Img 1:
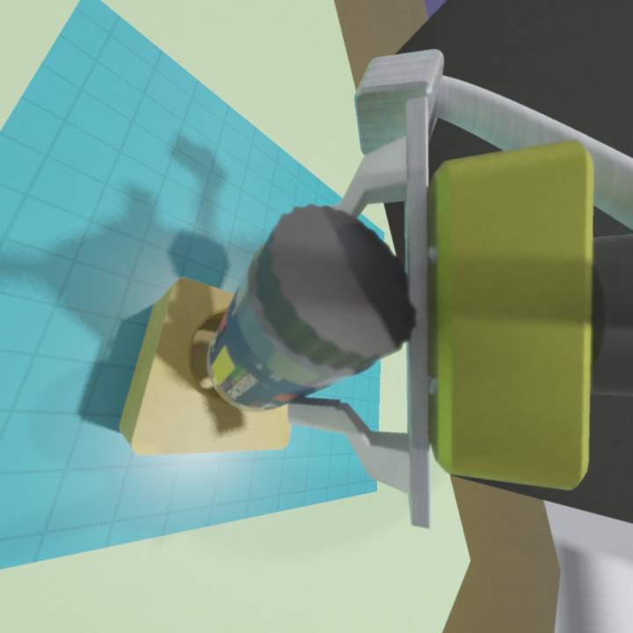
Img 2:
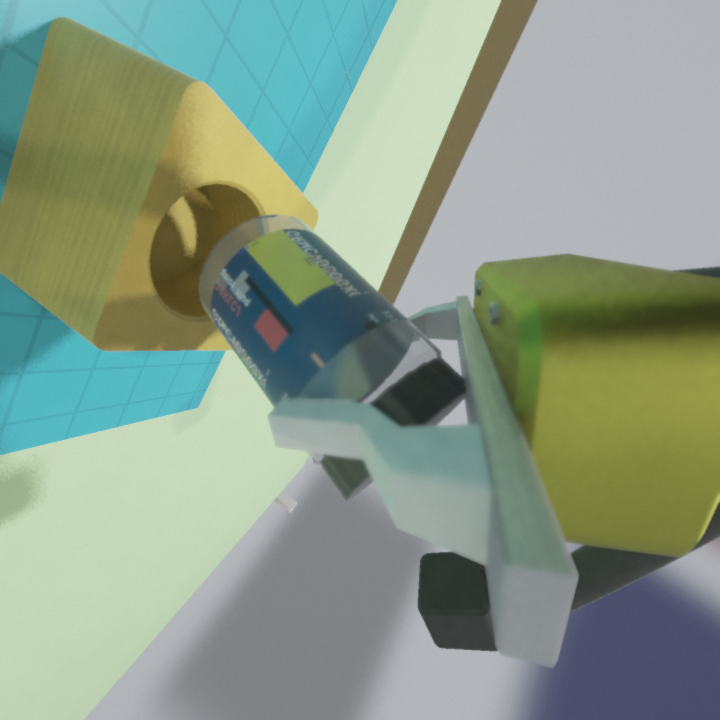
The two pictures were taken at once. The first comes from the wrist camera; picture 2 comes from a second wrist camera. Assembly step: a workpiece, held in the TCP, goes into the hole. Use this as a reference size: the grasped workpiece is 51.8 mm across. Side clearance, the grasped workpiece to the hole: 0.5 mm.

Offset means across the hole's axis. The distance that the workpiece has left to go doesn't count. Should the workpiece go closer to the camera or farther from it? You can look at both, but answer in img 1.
Closer

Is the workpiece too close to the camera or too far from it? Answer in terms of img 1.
Too far

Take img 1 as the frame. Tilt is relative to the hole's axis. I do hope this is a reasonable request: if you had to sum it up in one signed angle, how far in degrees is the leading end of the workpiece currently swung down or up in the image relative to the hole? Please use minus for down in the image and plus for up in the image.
-16°

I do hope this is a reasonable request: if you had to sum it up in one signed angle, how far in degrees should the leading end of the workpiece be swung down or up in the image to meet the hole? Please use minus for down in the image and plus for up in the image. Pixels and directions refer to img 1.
+16°

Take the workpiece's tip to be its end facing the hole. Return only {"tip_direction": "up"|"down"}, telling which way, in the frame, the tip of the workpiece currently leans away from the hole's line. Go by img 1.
{"tip_direction": "down"}

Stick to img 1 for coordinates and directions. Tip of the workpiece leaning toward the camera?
No

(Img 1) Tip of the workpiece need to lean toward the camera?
Yes

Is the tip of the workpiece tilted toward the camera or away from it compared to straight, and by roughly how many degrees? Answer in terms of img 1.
Away from the camera, 9°

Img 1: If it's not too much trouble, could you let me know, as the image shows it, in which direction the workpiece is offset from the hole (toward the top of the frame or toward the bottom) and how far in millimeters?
Toward the bottom of the frame, 6 mm
